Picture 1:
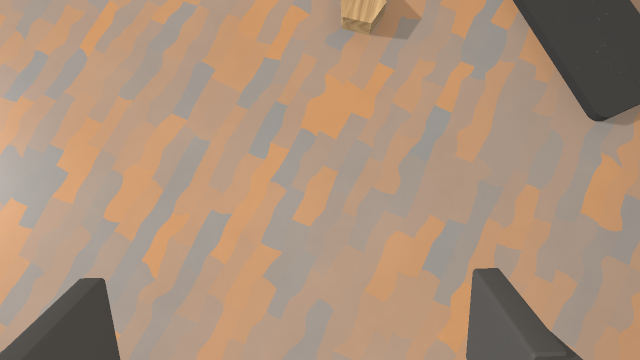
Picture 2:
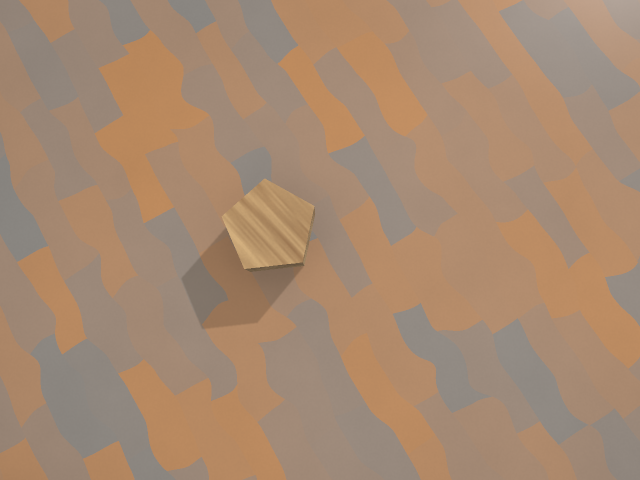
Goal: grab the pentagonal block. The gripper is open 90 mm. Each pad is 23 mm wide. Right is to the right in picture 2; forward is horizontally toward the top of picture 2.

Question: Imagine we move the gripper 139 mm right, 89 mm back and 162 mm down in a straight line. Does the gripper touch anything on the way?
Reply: No.
